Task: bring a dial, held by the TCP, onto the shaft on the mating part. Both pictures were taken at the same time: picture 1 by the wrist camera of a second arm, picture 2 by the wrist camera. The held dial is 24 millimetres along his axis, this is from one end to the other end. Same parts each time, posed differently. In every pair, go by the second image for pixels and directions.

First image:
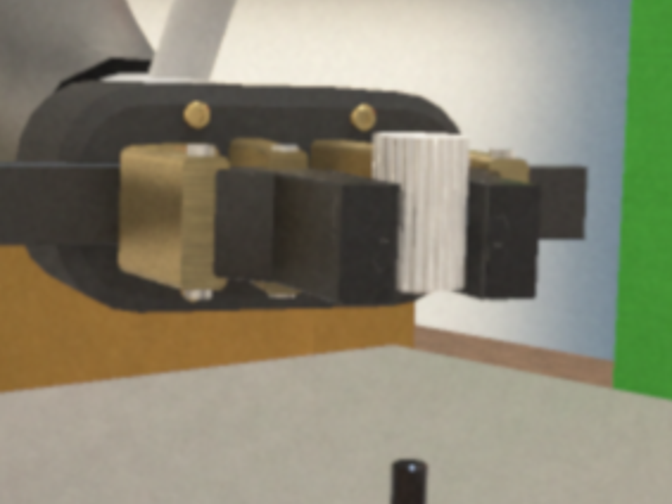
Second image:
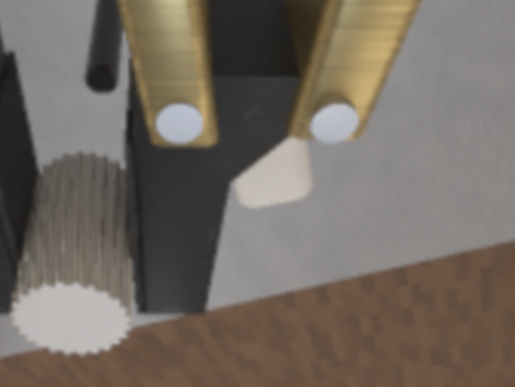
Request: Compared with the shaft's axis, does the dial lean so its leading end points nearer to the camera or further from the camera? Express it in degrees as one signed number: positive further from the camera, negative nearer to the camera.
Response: 0

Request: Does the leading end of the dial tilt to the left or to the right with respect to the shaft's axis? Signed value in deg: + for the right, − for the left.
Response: 0

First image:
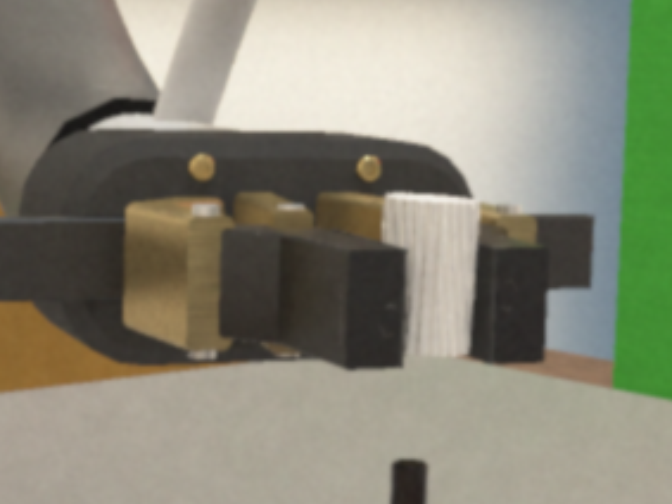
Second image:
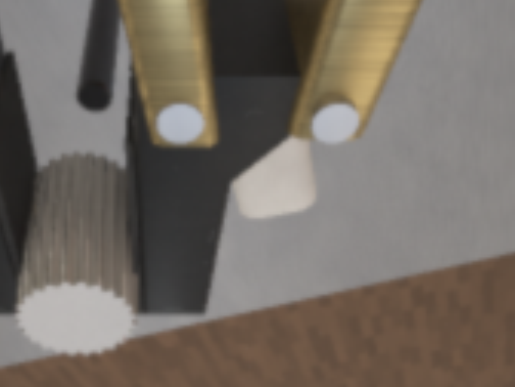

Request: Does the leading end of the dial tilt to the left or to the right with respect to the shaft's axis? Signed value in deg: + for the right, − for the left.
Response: -2

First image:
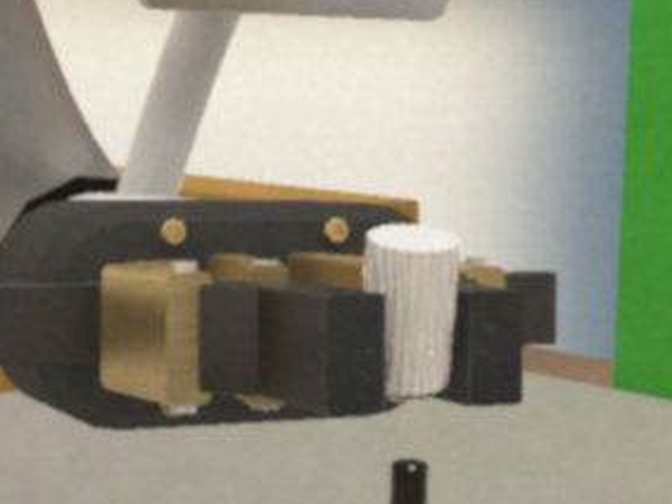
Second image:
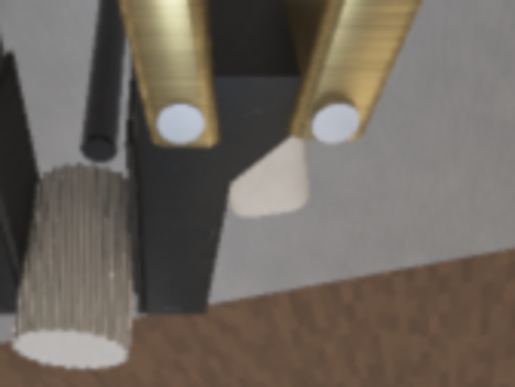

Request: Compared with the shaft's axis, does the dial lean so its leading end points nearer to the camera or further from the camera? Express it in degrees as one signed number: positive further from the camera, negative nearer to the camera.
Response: -11

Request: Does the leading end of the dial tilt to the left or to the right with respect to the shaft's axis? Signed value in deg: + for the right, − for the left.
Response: +1

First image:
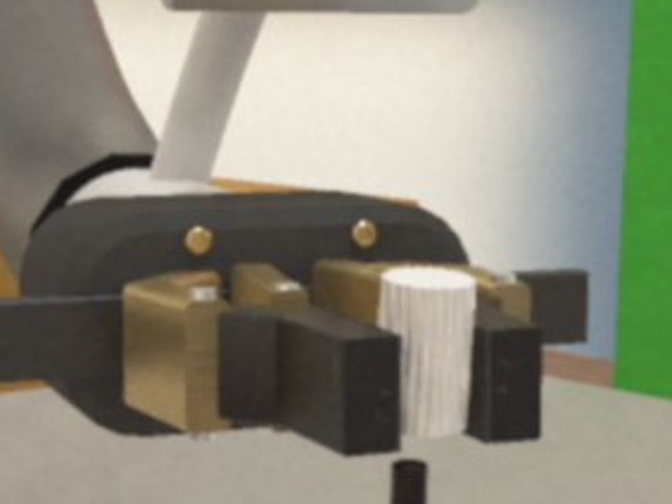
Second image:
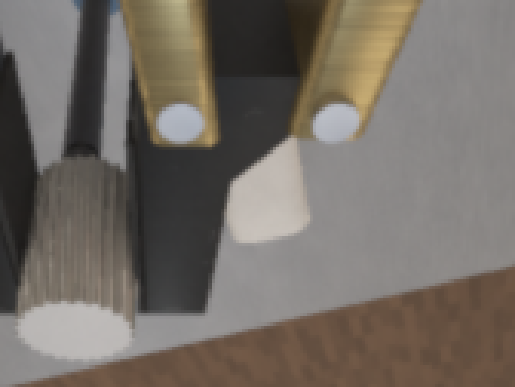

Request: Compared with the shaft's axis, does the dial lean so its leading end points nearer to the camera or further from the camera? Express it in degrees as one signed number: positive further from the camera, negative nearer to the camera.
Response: -6

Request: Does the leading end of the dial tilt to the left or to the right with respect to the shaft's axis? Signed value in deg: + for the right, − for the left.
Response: 0
